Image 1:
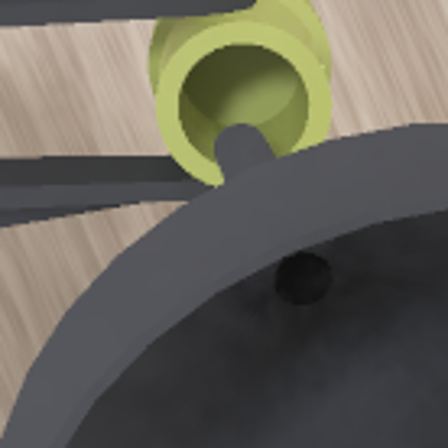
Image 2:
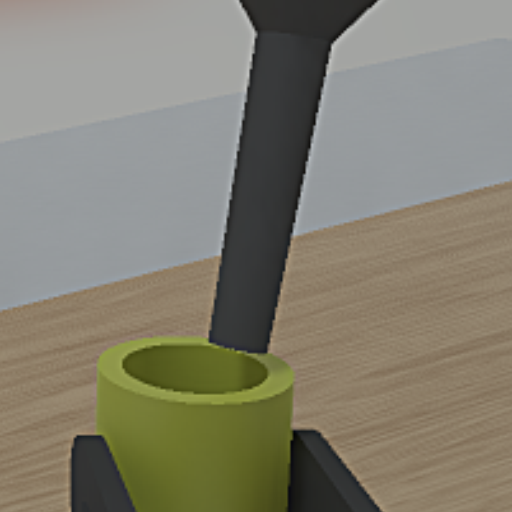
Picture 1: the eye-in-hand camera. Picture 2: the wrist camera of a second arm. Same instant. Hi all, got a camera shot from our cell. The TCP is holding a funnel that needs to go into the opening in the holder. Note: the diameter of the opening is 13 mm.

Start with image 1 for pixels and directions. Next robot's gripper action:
Tilt the funnel's tail end 10 degrees to the left and 10 degrees toward the top of the picture, pivoting on its tip. Move the funnel 3.7 mm toward the top of the picture. Then slide it straight in.
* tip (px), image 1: [240, 147]
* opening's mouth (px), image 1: [243, 107]
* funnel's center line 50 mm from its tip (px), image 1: [371, 421]
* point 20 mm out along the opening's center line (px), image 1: [247, 154]
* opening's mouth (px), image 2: [194, 367]
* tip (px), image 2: [237, 347]
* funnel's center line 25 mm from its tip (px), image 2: [287, 71]
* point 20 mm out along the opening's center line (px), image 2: [203, 150]
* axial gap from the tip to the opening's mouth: 2.1 mm
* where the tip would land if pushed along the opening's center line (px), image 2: [236, 368]
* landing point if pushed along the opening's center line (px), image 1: [239, 143]
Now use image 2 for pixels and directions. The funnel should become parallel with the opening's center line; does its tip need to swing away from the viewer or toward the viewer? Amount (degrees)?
away, 12 degrees
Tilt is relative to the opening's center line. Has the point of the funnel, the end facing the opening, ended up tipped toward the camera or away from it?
Toward the camera
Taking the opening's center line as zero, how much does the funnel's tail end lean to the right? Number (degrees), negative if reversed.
7
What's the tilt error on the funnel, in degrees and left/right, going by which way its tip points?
7° left
